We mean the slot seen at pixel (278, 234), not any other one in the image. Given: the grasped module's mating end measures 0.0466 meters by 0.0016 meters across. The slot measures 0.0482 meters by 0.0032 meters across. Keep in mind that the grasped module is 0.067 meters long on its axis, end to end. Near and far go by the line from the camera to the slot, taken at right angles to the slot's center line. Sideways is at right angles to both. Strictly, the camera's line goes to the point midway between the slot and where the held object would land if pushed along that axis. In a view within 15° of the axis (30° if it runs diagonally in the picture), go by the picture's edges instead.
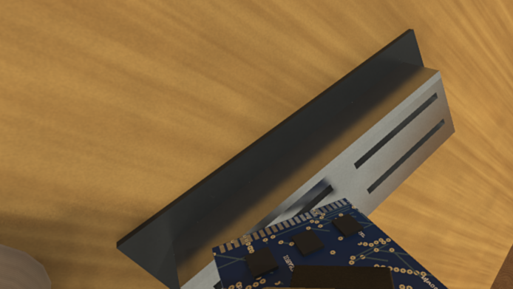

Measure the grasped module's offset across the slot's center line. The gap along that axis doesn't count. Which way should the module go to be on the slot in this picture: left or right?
left

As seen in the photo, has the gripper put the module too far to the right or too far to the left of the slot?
It has put it too far to the right.

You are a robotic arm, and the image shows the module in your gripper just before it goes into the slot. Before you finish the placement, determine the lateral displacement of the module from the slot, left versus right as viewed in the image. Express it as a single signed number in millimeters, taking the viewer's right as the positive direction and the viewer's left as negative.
+4.0 mm

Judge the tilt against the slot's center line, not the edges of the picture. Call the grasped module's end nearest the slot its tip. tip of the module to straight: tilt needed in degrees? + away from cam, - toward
-4.2°

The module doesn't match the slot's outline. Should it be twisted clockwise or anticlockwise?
anticlockwise

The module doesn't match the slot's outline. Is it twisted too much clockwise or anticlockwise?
clockwise

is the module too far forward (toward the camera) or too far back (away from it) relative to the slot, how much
too far forward, 4.4 mm

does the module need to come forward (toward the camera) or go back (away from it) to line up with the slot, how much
back, 4.4 mm

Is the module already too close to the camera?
Yes
